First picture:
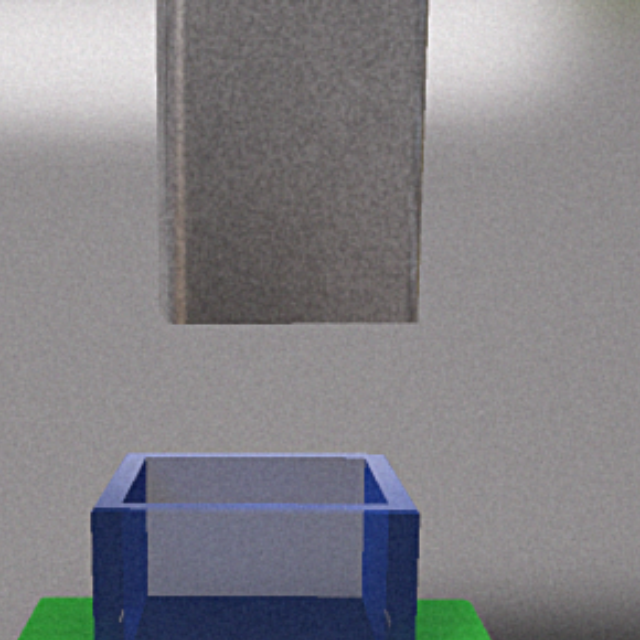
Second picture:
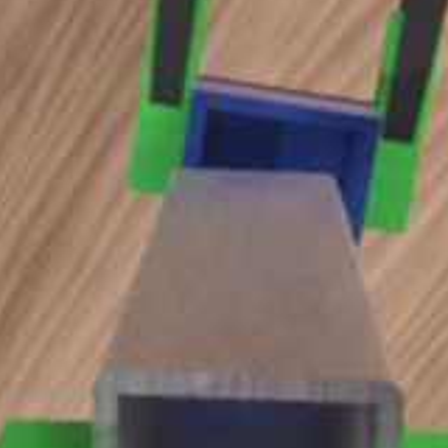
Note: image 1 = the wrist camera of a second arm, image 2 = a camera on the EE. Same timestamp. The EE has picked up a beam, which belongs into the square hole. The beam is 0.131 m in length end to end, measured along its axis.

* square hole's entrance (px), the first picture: (255, 477)
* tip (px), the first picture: (279, 316)
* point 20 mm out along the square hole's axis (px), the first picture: (256, 318)
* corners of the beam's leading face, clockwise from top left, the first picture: (158, 310), (368, 309), (422, 323), (168, 324)
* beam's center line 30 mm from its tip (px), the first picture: (281, 71)
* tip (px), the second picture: (250, 252)
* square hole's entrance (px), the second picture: (272, 197)
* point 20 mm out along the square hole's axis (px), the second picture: (273, 215)
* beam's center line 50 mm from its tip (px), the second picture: (248, 319)
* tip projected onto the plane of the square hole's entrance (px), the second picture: (251, 231)
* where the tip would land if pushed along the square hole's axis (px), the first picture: (277, 467)

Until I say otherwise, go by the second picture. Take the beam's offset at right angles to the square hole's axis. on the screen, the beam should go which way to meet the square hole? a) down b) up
b

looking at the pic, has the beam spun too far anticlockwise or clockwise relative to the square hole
anticlockwise

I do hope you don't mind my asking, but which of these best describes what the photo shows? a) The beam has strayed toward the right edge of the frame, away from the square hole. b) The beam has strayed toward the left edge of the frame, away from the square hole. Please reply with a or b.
b

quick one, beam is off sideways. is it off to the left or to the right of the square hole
to the left

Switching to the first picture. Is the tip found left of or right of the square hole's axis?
right

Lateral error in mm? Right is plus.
2.9 mm
